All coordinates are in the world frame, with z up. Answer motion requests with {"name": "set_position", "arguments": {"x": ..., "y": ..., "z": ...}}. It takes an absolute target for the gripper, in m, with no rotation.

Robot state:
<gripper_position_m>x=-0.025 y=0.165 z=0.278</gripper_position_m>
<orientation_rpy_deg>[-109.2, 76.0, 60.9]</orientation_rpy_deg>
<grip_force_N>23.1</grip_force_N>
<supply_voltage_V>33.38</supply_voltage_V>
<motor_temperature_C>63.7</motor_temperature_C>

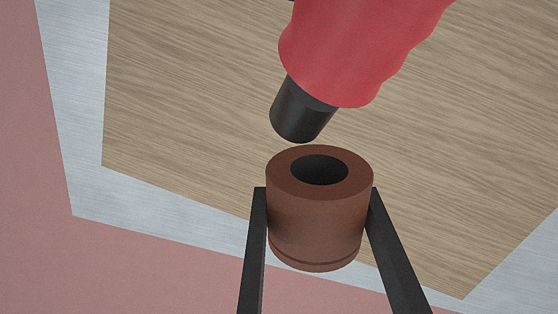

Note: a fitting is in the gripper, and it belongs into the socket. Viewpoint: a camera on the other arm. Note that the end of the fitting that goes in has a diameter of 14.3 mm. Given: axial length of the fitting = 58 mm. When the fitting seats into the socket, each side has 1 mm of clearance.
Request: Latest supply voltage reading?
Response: 33.38 V

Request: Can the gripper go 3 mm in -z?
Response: {"name": "set_position", "arguments": {"x": -0.025, "y": 0.165, "z": 0.275}}
